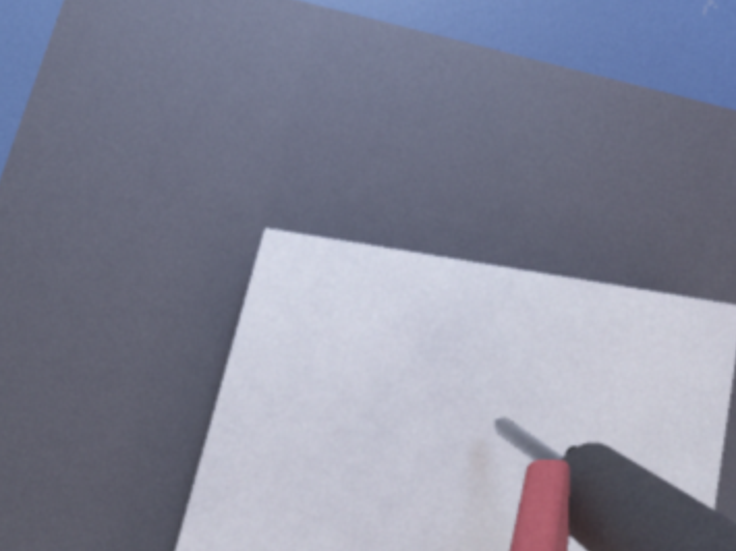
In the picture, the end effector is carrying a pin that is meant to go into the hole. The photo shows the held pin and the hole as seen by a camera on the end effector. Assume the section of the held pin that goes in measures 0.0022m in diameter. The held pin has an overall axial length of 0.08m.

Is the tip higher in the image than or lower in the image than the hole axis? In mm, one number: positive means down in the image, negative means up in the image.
-7.6

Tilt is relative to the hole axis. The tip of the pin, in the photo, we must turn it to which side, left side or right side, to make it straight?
right

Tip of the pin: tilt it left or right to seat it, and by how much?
Right by 4°

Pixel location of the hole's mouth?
(573, 455)

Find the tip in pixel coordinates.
(495, 420)

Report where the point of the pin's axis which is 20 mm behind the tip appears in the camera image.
(552, 462)

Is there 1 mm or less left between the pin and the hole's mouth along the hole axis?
no

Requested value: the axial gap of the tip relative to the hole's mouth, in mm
8.1

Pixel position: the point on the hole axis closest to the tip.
(593, 472)

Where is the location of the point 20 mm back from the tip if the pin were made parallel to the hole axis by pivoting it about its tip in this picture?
(540, 464)

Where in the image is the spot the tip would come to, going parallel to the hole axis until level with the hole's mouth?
(480, 406)
